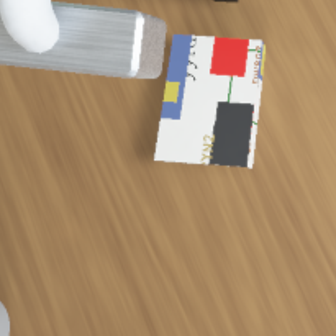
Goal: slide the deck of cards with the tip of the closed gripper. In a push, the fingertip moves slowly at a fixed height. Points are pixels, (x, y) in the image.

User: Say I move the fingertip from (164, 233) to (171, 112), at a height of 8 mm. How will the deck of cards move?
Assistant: It slides, and turns clockwise by about 25° (seen from above).

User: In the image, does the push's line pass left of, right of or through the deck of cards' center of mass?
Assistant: Left of it

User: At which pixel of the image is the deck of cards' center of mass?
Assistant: (212, 100)
